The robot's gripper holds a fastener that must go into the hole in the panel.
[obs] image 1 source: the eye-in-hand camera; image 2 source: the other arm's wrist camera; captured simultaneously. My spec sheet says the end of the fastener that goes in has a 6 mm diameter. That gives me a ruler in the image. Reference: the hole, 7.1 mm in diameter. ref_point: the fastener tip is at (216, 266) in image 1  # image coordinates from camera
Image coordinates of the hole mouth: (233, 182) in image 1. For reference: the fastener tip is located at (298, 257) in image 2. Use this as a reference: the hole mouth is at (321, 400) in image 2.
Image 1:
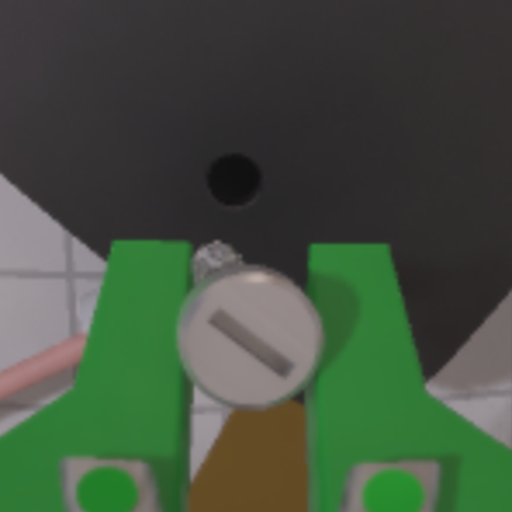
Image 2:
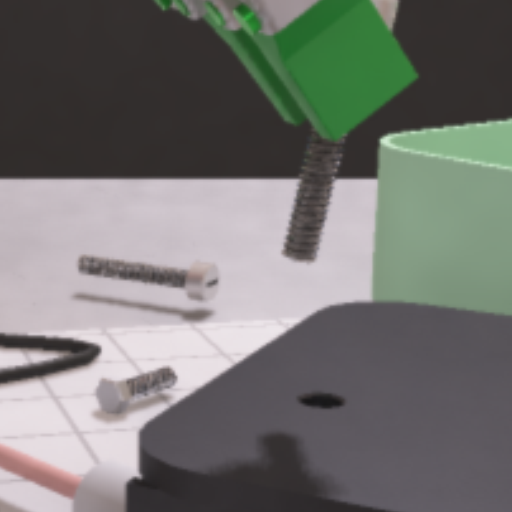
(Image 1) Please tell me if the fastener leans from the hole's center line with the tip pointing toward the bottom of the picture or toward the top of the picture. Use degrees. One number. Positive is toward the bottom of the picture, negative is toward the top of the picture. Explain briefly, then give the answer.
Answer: Tip at (216, 266)
30 mm back along its center line: (237, 313)
If it were straight, that would be at (207, 362)
The difference has a component of 47.7 px toward the top of the picture
At about 10.06 px/mm, that's 47.7 / 10.06 = 4.7 mm
Its rear end leans asin(4.7 / 30) = 9° that way, so its tip points toward the bottom of the picture
=> +9
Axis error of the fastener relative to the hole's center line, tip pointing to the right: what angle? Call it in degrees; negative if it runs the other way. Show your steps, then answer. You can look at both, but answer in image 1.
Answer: Tip at (216, 266)
30 mm back along its center line: (237, 313)
If it were straight, that would be at (207, 362)
The difference has a component of 30.5 px to the right
At about 11.16 px/mm, that's 30.5 / 11.16 = 2.7 mm
Its rear end leans asin(2.7 / 30) = 5° that way, so its tip points to the left
=> -5
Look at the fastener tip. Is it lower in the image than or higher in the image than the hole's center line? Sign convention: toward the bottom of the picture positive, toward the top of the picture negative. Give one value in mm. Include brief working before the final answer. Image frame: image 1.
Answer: Tip at (216, 266), hole at (233, 182)
Gap along the axis ≈ 24.1 mm
Pushed straight in, it lands at (220, 214)
Its miss has a component of 32.4 px toward the bottom of the picture
Scale that way ≈ 7.07 px/mm
Offset = 32.4 / 7.07 = 4.6 mm
=> +4.6
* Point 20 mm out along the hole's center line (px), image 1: (231, 220)
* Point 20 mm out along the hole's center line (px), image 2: (327, 283)
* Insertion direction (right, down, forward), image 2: [-0.01, 0.97, 0.25]
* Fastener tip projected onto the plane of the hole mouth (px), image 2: (291, 398)
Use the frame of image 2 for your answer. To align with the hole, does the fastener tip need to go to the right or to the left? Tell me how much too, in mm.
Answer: Right, 4.9 mm
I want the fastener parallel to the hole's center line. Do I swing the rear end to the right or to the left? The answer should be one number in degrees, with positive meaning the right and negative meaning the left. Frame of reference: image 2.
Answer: -10
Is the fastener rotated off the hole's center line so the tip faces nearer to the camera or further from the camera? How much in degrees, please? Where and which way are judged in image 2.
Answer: Further, 2 deg
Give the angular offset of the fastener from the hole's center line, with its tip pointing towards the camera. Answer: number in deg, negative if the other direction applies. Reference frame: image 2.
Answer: -2
